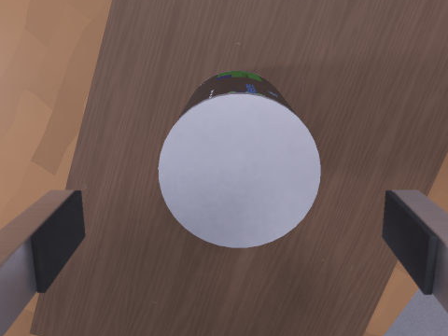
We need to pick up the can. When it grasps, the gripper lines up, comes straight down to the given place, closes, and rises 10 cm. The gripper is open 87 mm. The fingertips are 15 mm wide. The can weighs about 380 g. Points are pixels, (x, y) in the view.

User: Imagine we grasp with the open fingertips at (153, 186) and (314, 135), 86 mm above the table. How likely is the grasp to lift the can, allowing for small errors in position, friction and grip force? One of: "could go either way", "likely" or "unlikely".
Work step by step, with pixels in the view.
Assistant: Way in: clear.
The fingers overlap it by 24 mm from their tips.
Width at the pads: 73 mm
Once gripped, the pads press on it head-on.
Weight: about 380 g
Center of mass: (237, 142), 1 mm horizontally from the middle of where it's gripped
The pads can hold that.
Answer: likely
